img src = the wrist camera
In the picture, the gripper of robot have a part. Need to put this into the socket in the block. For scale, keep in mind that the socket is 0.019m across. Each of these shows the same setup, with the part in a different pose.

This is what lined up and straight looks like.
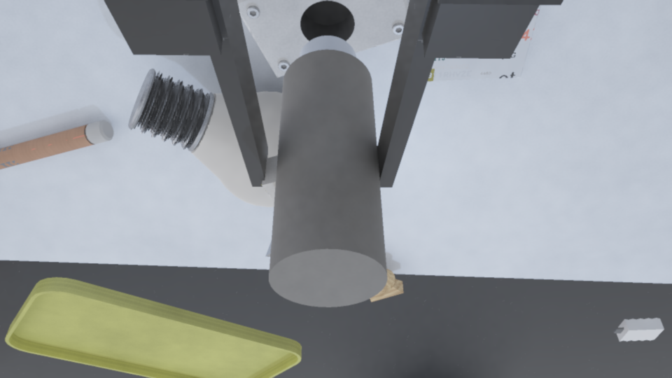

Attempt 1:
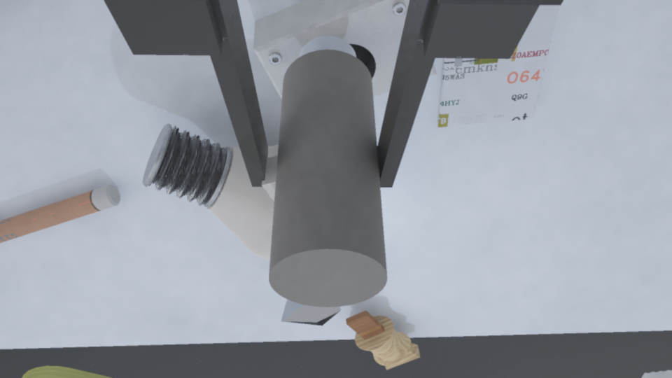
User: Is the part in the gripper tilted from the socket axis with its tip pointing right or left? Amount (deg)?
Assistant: right, 5°
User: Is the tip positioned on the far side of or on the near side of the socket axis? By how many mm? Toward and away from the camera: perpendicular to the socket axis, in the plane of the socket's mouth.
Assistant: near side, 10 mm
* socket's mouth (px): (348,68)
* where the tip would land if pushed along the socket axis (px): (326,47)
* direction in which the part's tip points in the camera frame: [-0.01, -0.79, 0.62]

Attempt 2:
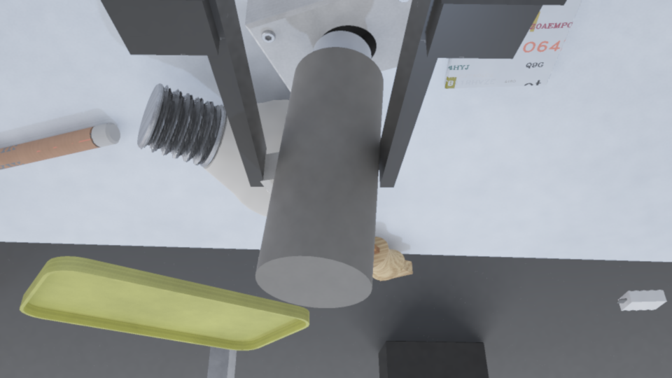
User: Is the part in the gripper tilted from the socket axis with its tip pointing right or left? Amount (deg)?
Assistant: right, 5°
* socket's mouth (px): (347,47)
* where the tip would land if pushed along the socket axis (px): (342,47)
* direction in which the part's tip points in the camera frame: [0.09, -0.81, 0.57]

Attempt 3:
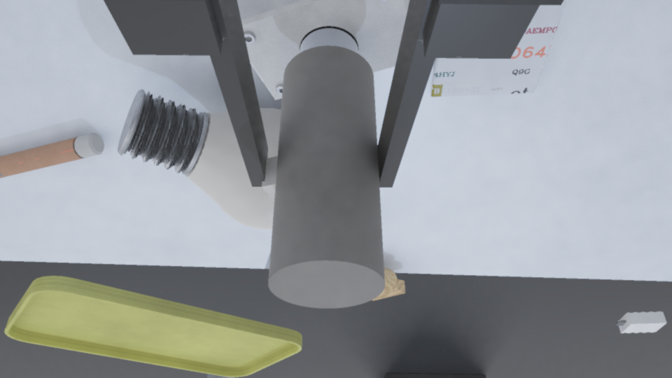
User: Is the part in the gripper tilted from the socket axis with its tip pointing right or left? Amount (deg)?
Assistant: right, 1°
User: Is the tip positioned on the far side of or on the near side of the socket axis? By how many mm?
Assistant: 0 mm
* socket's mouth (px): (329,49)
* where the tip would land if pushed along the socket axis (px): (329,50)
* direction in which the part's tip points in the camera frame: [0.00, -0.83, 0.56]

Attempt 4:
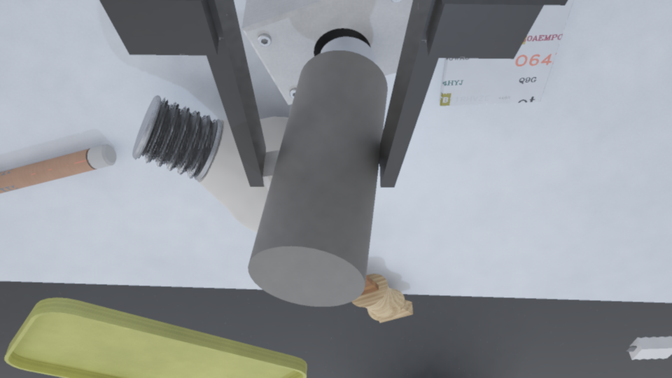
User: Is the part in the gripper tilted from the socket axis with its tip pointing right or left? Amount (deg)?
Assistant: right, 8°
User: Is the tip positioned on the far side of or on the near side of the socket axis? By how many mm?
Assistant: 0 mm
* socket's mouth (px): (342,52)
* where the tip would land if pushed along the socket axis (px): (348,52)
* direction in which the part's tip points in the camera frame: [0.14, -0.78, 0.61]

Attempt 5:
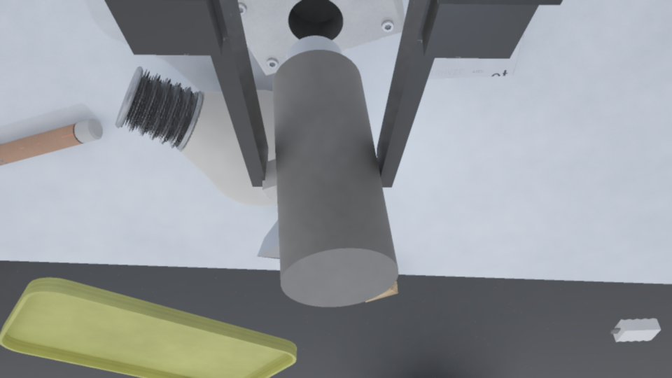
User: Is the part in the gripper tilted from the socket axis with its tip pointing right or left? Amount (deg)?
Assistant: left, 5°
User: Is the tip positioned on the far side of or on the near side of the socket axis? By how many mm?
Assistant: far side, 2 mm
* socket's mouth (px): (315,21)
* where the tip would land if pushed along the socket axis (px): (314,26)
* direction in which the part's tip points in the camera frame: [-0.10, -0.78, 0.61]

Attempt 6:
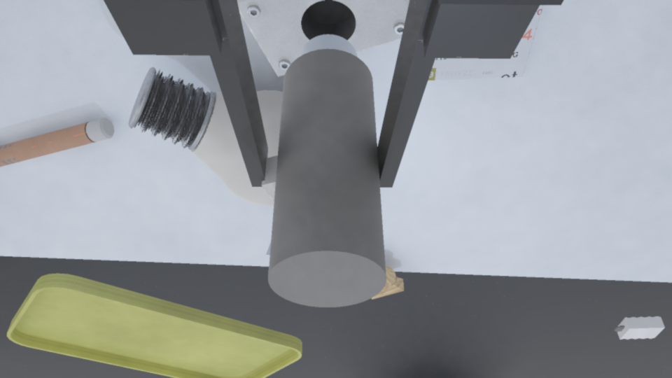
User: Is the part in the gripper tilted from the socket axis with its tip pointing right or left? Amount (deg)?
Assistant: 0°
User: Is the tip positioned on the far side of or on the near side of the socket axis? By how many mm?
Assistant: 0 mm
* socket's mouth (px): (328,24)
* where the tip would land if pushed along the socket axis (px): (328,24)
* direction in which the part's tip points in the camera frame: [0.00, -0.79, 0.61]

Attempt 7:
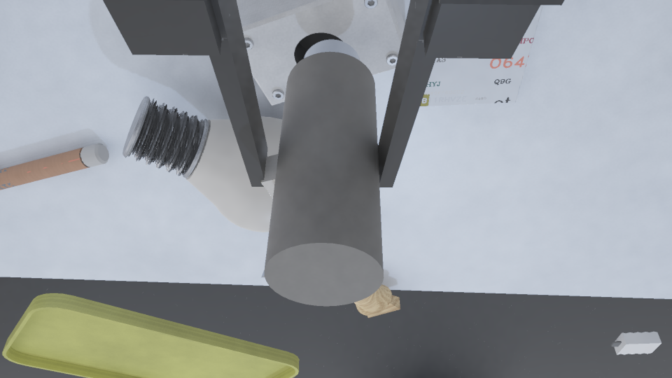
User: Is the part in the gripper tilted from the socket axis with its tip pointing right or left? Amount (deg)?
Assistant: right, 2°
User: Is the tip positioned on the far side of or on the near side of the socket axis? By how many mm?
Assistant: near side, 5 mm
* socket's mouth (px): (321,55)
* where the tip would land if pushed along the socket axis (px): (331,44)
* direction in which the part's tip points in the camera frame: [0.02, -0.76, 0.65]
